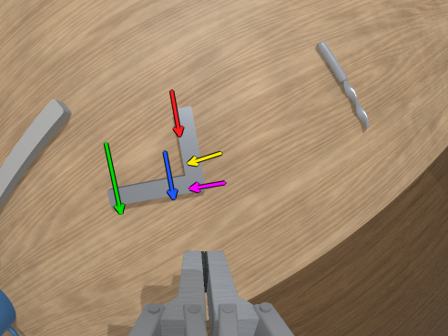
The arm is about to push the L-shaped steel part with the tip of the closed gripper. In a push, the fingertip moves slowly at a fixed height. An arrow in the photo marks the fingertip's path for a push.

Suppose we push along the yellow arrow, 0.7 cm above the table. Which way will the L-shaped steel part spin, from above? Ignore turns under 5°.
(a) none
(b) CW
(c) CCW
a
